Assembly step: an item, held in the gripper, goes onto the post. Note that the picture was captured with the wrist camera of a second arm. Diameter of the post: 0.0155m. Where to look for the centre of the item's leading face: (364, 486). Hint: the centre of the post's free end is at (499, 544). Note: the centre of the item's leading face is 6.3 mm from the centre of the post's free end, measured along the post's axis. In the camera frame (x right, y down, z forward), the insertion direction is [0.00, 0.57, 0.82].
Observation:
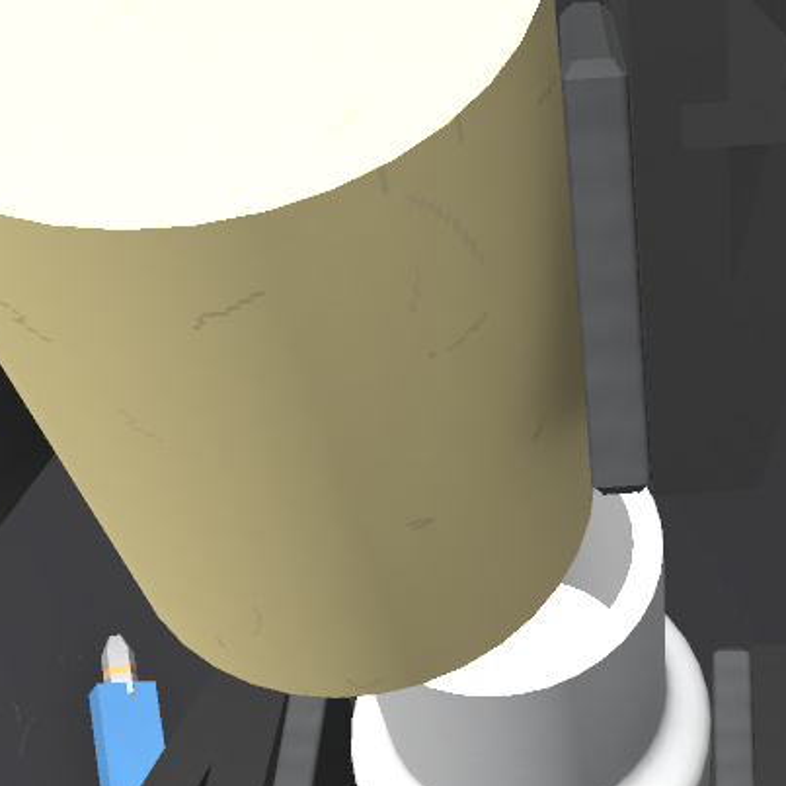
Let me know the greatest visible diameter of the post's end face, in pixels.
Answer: 330
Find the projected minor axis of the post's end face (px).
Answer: 277
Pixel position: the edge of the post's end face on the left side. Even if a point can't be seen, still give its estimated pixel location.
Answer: (336, 584)
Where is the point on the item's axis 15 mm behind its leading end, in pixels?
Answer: (292, 267)
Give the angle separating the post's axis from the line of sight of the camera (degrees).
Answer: 32
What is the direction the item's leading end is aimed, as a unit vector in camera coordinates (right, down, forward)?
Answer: [0.00, 0.54, 0.84]
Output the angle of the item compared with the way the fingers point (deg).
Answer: 34
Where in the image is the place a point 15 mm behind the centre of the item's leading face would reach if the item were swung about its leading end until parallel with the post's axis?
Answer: (293, 254)
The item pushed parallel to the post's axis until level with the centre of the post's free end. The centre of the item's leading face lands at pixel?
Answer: (386, 560)
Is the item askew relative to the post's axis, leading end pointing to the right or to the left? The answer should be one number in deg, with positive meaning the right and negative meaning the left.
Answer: 1
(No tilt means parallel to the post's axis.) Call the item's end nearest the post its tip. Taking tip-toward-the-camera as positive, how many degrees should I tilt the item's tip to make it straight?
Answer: 2 degrees
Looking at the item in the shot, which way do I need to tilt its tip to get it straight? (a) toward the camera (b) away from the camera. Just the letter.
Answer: a
